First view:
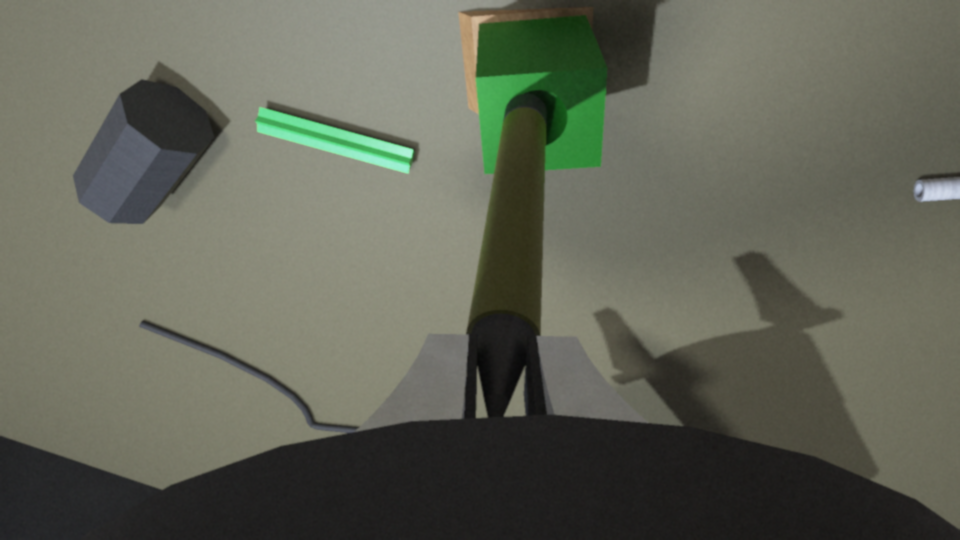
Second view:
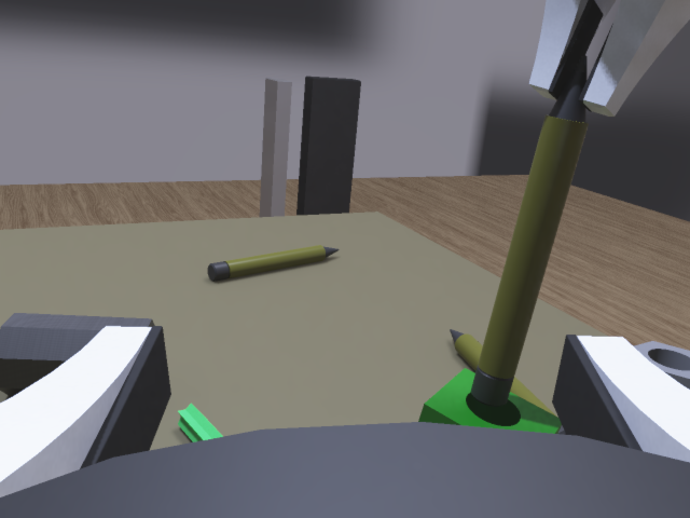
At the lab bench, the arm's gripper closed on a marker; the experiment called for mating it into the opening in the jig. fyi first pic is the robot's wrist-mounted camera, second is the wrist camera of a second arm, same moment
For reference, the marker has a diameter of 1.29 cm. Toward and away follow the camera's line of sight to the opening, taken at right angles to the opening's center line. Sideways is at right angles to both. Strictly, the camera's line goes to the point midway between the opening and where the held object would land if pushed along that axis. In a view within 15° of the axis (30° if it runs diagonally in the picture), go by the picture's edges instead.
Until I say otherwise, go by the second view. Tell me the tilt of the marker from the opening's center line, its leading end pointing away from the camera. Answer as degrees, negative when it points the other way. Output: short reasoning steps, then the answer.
Leading end at [488, 397]
50 mm back along its center line: [525, 265]
If it were straight, that would be at [535, 271]
The difference has a component of 3.6 px away from the camera
At about 1.05 px/mm, that's 3.6 / 1.05 = 3.4 mm
Its rear end leans asin(3.4 / 50) = 4° that way, so its leading end points towards the camera
Answer: -4
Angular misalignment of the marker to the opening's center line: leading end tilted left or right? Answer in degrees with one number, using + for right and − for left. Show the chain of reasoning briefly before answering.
Leading end at [488, 397]
50 mm back along its center line: [525, 265]
If it were straight, that would be at [535, 271]
The difference has a component of 11.1 px left
At about 3.22 px/mm, that's 11.1 / 3.22 = 3.4 mm
Its rear end leans asin(3.4 / 50) = 4° that way, so its leading end points right
Answer: 4
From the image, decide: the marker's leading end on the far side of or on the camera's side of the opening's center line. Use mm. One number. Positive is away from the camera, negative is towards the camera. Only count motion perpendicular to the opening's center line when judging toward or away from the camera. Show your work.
The second view: leading end at [488, 397], opening at [493, 407]
The first view: leading end at [525, 112], opening at [536, 119]
Let g be the gap along the axis, d the offset away from the second view's camera, and s the offset to the right in the second view
s ≈ -2.6 mm
In the second view it looks 2.5 mm out along the axis: 0.85 g + 0.53 d = 2.5
In the first view it looks -2.6 mm out along the axis: 0.44 g - 0.89 d - 0.1 s = -2.6
Solving: g = 0.7 mm, d = 3.6 mm
Answer: 3.6
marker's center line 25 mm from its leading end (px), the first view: [522, 149]
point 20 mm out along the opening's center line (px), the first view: [540, 151]
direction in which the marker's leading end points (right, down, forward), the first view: [0.10, -0.62, 0.78]
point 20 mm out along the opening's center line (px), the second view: [511, 359]
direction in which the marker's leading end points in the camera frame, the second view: [-0.17, 0.93, 0.32]
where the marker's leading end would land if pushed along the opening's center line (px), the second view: [487, 399]
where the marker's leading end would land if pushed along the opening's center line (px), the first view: [525, 111]
